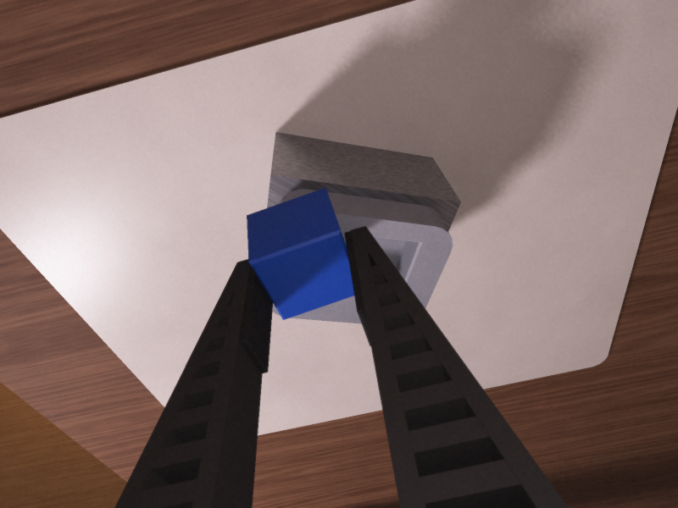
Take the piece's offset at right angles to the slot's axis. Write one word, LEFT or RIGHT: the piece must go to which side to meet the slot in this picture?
RIGHT
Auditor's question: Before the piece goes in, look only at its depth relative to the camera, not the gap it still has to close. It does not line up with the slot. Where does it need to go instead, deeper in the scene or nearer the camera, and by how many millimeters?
Deeper in the scene, 22 mm
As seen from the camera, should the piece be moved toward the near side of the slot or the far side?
far
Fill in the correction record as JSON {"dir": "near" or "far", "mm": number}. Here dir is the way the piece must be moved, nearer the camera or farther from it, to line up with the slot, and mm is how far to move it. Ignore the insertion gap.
{"dir": "far", "mm": 22}
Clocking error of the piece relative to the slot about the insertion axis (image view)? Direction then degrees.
CCW 27 deg
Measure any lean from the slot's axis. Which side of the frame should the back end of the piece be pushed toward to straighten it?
Left
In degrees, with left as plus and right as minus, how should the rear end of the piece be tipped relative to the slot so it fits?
+6°
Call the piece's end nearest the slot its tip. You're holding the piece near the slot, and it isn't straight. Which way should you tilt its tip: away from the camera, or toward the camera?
away
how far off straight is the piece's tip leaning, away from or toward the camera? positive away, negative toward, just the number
-3°
